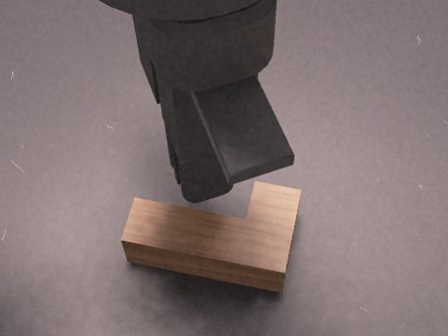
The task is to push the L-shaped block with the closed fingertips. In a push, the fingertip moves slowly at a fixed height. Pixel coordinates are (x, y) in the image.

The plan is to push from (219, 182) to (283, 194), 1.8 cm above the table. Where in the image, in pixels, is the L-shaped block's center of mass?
(222, 238)

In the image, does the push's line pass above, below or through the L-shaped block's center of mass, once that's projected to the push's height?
Above it

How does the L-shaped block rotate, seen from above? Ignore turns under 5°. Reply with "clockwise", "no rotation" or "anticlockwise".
clockwise
